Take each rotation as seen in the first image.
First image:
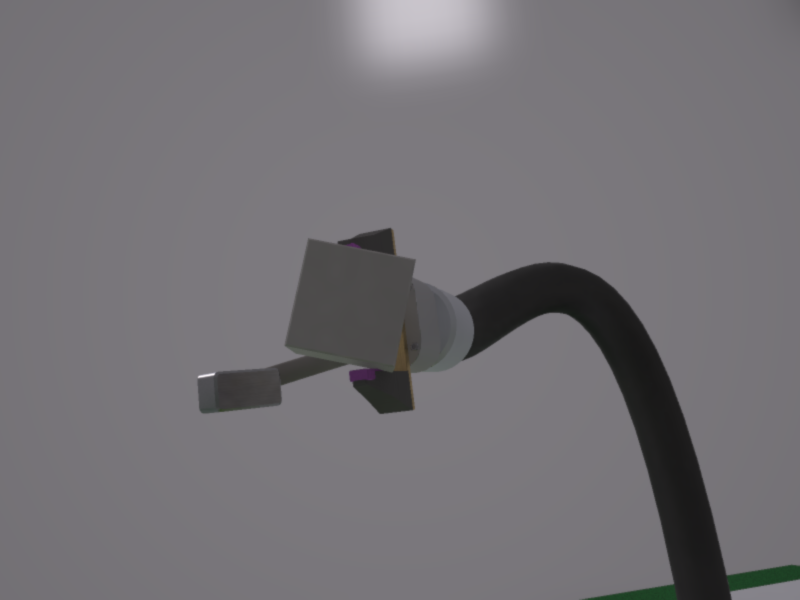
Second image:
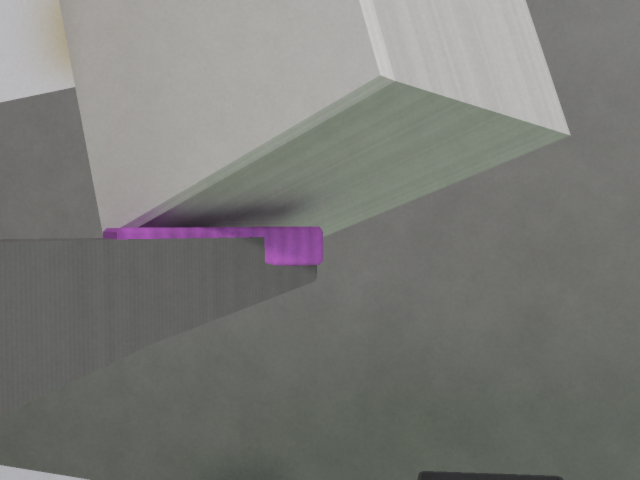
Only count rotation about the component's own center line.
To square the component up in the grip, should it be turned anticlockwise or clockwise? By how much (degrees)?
18° anticlockwise

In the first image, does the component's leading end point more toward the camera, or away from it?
toward
